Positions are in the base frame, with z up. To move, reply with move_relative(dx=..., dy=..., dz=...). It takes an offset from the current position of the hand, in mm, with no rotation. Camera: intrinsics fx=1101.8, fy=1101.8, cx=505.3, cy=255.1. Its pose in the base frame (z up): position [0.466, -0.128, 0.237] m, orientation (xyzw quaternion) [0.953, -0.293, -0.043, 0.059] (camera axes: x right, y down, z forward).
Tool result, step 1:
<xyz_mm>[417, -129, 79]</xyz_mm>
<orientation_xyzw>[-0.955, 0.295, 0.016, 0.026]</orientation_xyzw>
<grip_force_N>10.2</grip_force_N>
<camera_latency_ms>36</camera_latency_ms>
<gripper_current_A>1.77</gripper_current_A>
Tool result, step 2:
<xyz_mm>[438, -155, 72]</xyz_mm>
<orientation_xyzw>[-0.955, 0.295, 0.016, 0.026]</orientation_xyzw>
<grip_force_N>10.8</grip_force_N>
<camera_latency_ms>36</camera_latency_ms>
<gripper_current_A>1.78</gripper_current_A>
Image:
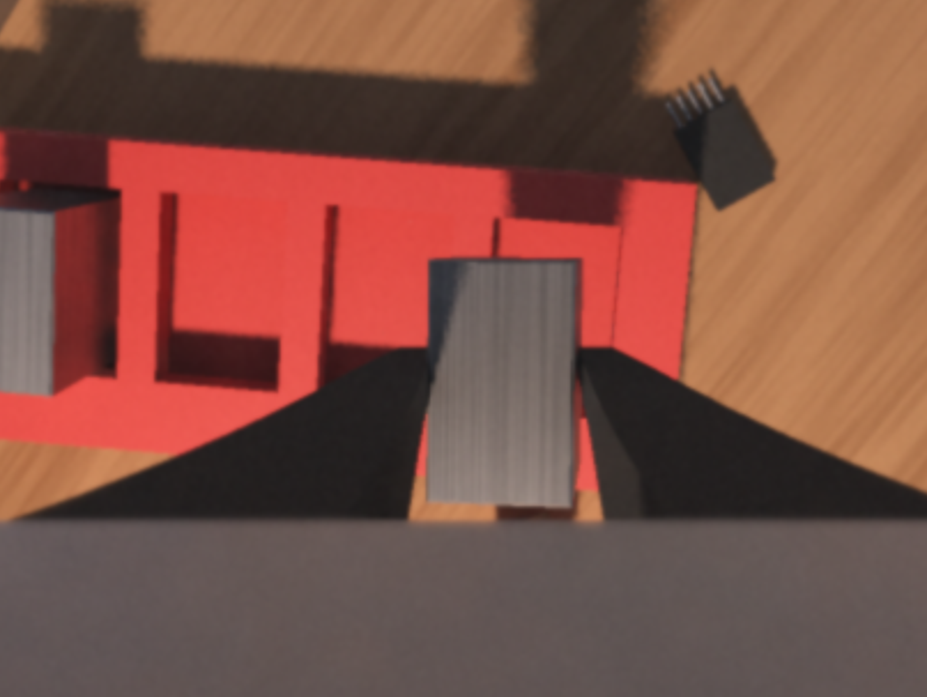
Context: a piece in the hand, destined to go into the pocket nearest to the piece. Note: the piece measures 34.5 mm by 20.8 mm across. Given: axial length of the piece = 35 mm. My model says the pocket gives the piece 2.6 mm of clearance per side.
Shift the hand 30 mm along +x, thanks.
move_relative(dx=30, dy=0, dz=0)
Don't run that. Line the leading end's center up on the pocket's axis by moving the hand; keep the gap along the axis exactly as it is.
move_relative(dx=4, dy=-3, dz=0)
